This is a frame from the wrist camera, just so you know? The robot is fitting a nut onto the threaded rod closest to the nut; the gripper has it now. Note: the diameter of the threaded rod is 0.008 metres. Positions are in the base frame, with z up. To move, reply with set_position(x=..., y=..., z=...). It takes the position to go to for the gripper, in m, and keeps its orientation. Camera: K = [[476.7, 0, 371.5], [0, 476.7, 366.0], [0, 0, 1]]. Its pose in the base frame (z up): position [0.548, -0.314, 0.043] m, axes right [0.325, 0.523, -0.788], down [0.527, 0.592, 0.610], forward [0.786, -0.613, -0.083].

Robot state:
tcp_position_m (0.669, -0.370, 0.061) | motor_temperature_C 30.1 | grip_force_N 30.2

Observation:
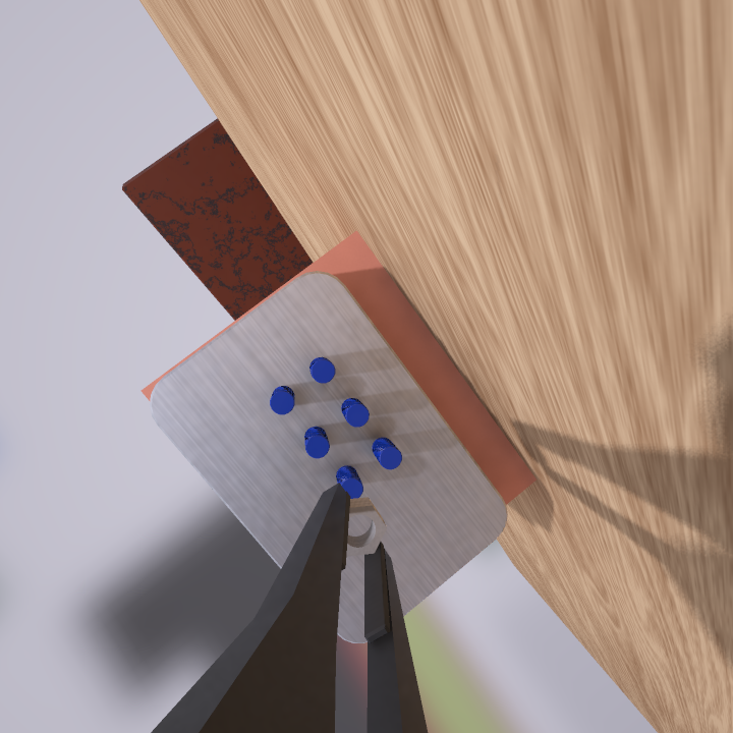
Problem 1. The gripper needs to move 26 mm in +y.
set_position(x=0.669, y=-0.344, z=0.061)
